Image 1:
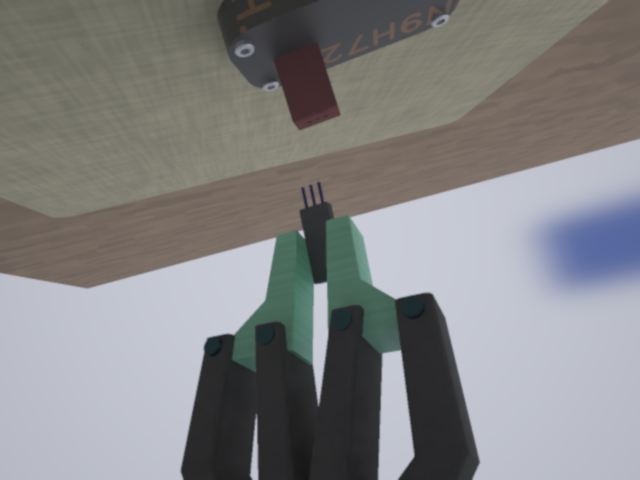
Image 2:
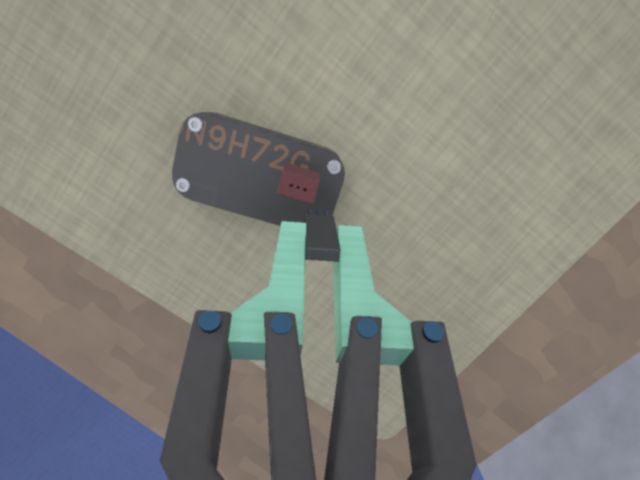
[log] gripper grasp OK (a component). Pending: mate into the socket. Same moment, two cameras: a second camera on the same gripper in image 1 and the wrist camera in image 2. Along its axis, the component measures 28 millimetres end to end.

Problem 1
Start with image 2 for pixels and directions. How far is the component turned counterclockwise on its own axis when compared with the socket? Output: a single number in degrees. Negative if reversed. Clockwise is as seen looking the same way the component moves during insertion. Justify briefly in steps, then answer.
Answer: Across its tip, its midline runs from (308, 210) to (327, 212)
Matched to the socket, that would run from (308, 209) to (326, 214)
So it's rolled about 12° counterclockwise
Answer: 12
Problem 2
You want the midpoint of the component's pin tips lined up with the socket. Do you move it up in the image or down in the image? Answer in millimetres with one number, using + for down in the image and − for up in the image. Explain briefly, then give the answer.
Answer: Tip at (317, 211), socket at (298, 187)
Gap along the axis ≈ 17.9 mm
Pushed straight in, it lands at (317, 198)
Its miss has a component of 11.0 px down in the image
Scale that way ≈ 2.81 px/mm
Offset = 11.0 / 2.81 = 3.9 mm
Answer: -3.9
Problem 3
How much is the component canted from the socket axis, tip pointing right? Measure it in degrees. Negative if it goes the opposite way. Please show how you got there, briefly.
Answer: Tip at (317, 211)
20 mm back along its center line: (321, 240)
If it were straight, that would be at (318, 230)
The difference has a component of 2.7 px right
At about 3.78 px/mm, that's 2.7 / 3.78 = 0.7 mm
Its back end leans asin(0.7 / 20) = 2° that way, so its tip points left
Answer: -2
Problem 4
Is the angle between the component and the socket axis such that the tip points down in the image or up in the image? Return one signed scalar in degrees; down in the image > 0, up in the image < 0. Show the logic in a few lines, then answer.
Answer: Tip at (317, 211)
20 mm back along its center line: (321, 240)
If it were straight, that would be at (318, 230)
The difference has a component of 10.1 px down in the image
At about 3.59 px/mm, that's 10.1 / 3.59 = 2.8 mm
Its back end leans asin(2.8 / 20) = 8° that way, so its tip points up in the image
Answer: -8
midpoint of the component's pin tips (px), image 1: (310, 184)
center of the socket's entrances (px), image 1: (317, 119)
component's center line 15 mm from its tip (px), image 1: (321, 235)
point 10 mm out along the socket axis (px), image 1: (327, 151)
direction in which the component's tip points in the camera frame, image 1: [-0.20, -0.96, 0.17]
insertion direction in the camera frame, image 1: [-0.29, -0.95, 0.06]
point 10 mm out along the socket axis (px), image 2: (297, 193)
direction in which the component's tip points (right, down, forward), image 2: [-0.05, -0.45, 0.89]
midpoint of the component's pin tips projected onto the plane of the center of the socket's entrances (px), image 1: (292, 126)
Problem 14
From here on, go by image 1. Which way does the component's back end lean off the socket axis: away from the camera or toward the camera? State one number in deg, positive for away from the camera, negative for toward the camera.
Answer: -7
